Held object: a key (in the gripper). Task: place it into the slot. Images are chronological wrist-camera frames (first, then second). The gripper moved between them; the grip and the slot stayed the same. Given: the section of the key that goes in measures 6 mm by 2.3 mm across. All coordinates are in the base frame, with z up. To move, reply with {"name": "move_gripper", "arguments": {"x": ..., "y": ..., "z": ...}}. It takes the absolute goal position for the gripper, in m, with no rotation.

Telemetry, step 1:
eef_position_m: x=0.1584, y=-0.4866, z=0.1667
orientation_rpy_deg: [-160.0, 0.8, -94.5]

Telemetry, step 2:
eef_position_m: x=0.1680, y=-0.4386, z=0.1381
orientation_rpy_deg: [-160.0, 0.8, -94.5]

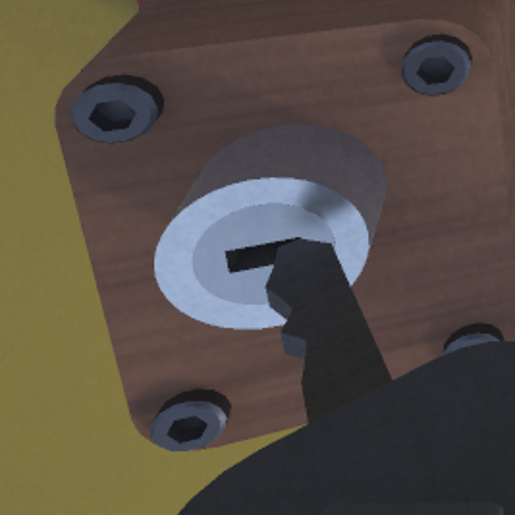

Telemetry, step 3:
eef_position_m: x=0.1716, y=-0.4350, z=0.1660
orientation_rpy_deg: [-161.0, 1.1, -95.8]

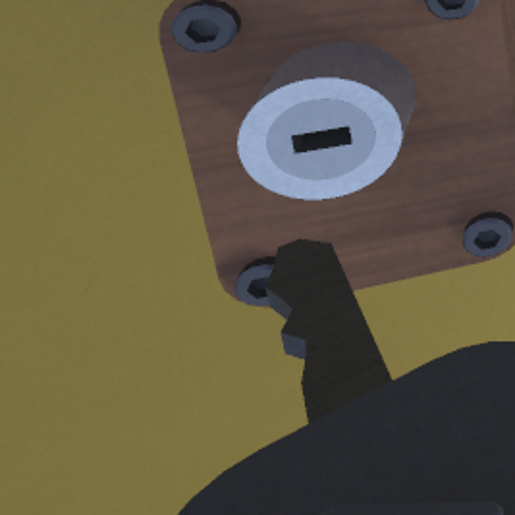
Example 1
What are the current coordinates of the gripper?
x=0.1716, y=-0.4350, z=0.1660

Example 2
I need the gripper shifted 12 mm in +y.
{"name": "move_gripper", "arguments": {"x": 0.1716, "y": -0.4230, "z": 0.1660}}

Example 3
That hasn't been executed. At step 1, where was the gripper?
x=0.1584, y=-0.4866, z=0.1667

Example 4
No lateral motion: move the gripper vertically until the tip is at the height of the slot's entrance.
{"name": "move_gripper", "arguments": {"x": 0.1716, "y": -0.4350, "z": 0.1349}}
